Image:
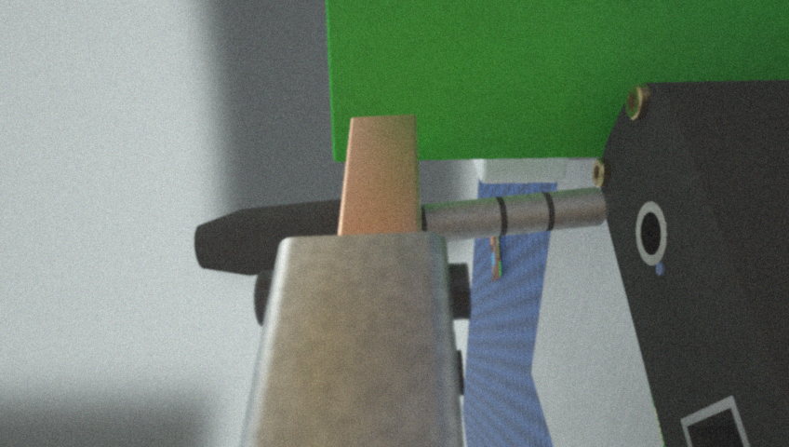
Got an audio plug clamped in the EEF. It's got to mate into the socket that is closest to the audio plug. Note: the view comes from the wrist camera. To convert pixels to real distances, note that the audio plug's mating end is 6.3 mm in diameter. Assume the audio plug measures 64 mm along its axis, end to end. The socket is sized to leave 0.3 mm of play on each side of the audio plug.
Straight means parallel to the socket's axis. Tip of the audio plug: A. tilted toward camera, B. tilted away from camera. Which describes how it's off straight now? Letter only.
B
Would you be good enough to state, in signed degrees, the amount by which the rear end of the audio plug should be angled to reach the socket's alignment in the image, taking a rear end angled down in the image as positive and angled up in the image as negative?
-5°
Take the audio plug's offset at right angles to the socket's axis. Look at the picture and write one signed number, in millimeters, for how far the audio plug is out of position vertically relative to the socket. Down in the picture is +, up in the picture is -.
-4.6 mm
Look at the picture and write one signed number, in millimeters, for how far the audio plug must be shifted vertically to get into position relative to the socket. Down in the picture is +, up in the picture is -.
+4.6 mm
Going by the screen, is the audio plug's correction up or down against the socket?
The correction is down on the screen.
